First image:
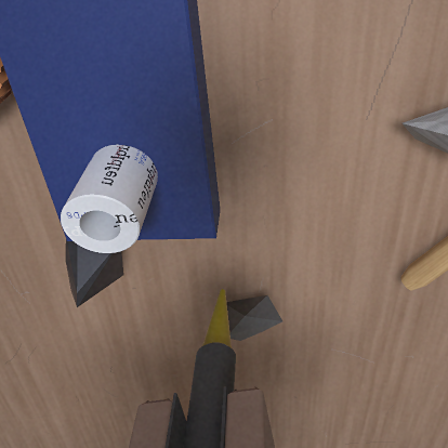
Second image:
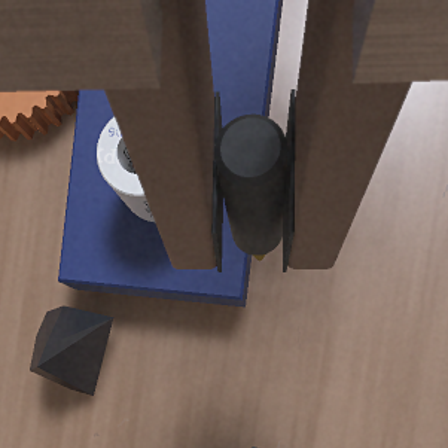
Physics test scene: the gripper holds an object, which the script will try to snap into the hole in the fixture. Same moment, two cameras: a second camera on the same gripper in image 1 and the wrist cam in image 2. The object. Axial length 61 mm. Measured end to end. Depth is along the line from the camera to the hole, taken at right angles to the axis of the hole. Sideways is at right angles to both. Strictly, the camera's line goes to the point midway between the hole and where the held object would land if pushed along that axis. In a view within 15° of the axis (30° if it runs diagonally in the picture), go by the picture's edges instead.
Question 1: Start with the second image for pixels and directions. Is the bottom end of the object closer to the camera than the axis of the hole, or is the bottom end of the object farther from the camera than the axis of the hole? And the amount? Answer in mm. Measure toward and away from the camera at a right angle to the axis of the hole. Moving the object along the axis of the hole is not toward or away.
37.1 mm closer
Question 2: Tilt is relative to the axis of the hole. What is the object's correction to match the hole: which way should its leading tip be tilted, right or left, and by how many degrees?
Right, 2.0 degrees
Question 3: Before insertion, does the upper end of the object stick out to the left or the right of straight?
right
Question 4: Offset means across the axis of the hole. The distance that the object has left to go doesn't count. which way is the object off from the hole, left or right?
right
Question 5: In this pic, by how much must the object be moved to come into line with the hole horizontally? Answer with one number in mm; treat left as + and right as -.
+15.0 mm
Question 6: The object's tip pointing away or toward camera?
toward
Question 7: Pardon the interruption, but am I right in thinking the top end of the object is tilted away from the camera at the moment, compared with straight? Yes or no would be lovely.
Yes
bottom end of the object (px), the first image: (222, 291)
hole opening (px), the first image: (100, 226)
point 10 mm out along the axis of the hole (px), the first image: (88, 252)
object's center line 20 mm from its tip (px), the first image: (216, 349)
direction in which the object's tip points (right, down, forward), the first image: [-0.01, -0.51, 0.86]
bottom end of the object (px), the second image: (259, 257)
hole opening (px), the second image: (139, 150)
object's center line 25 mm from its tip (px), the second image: (257, 225)
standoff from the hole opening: 3.4 mm
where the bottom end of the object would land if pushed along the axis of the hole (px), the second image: (260, 260)
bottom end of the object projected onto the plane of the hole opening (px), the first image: (223, 282)
